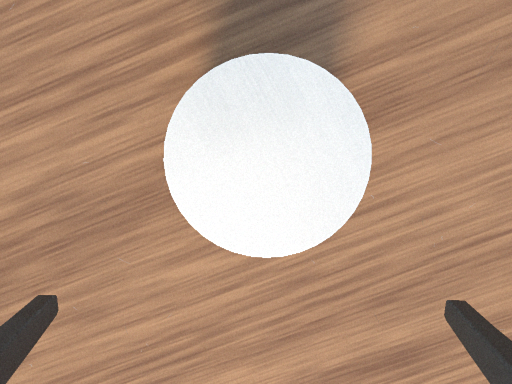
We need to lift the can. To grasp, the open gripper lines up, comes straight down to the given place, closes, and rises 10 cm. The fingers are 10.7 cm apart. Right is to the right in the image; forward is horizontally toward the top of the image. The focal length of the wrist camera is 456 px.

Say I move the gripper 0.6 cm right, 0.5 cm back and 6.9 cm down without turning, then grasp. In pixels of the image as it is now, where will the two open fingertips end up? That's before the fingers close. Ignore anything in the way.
[141, 230] and [393, 234]

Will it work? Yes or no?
No

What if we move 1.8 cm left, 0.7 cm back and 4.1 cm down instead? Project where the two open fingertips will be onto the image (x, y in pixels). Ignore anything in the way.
[56, 262] and [348, 266]

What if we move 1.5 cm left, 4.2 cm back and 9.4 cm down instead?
[115, 284] and [329, 287]

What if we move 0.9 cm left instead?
[24, 303] and [411, 308]

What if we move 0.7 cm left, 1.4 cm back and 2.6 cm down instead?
[75, 300] and [390, 304]

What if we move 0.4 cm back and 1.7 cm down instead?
[81, 288] and [422, 292]

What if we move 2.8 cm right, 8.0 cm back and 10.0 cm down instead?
[205, 343] and [405, 345]

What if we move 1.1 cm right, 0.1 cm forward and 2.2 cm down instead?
[120, 266] and [452, 270]
